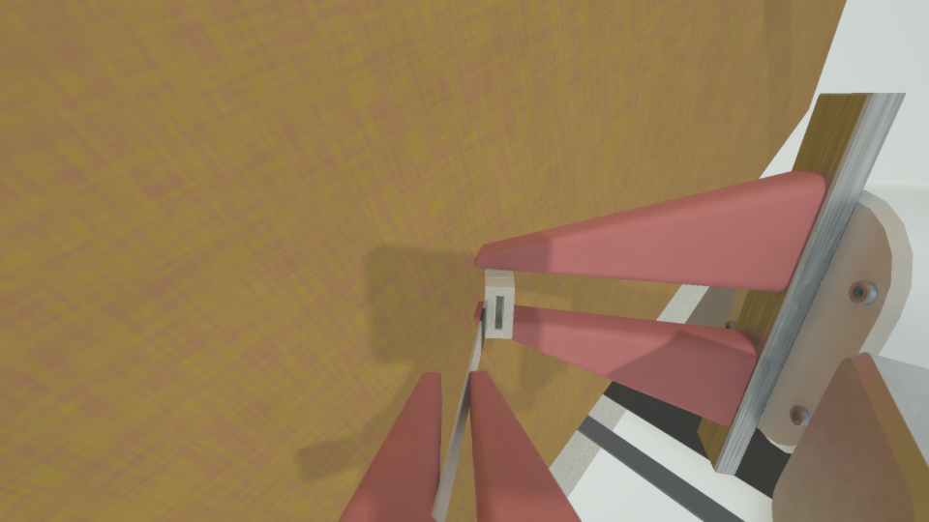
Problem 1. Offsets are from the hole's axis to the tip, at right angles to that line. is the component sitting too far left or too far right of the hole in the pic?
too far left
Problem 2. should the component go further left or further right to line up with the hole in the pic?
further right
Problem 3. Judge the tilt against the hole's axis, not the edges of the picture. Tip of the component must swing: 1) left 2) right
1
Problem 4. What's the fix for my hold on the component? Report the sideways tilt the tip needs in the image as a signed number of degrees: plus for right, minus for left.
-7°
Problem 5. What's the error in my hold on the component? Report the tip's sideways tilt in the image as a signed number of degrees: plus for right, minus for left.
7°
